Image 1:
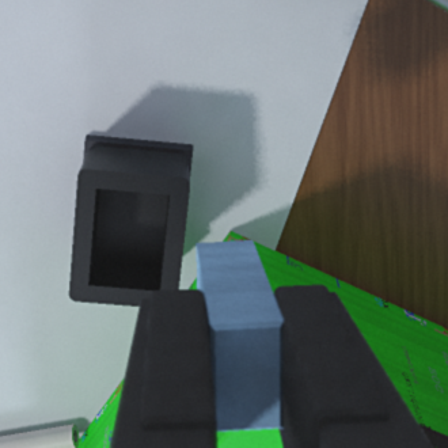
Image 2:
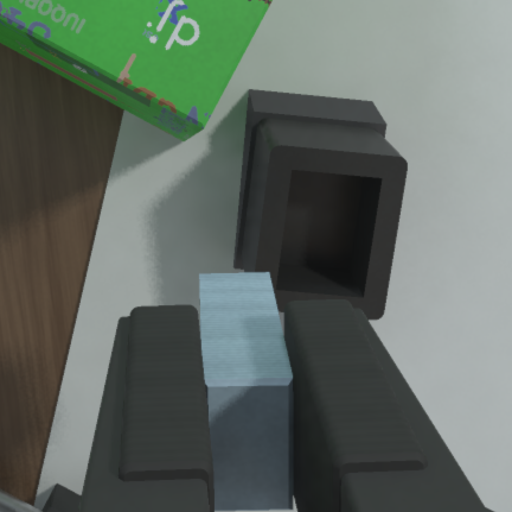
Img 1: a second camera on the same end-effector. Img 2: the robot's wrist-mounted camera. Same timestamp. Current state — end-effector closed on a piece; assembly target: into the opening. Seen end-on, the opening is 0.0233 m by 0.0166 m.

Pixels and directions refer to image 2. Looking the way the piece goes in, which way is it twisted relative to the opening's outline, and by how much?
Counterclockwise, 7°
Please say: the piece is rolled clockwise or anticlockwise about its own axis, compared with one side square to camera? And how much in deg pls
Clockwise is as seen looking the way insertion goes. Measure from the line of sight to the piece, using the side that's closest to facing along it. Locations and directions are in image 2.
5° clockwise
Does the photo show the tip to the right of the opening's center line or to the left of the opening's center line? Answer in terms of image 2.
left
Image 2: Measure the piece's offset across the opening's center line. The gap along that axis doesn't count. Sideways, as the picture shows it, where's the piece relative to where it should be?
Too far left
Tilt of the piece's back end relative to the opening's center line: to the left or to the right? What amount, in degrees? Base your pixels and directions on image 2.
1° left
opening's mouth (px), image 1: (128, 240)
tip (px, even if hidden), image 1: (224, 283)
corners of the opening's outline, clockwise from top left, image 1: (96, 188), (170, 195), (160, 291), (88, 285)
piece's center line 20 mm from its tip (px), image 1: (238, 338)
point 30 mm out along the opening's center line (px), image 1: (119, 300)
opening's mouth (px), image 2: (328, 234)
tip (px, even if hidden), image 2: (234, 324)
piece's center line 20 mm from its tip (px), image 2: (242, 395)
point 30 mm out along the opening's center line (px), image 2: (364, 306)
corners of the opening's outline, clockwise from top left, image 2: (291, 169), (382, 178), (363, 297), (275, 289)
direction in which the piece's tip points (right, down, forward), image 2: [0.01, -0.20, 0.98]
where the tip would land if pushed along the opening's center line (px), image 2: (222, 250)
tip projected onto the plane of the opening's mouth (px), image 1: (214, 227)
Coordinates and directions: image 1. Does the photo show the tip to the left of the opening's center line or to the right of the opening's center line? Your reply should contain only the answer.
right
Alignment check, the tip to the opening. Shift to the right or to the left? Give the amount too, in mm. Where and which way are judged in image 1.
19.5 mm left
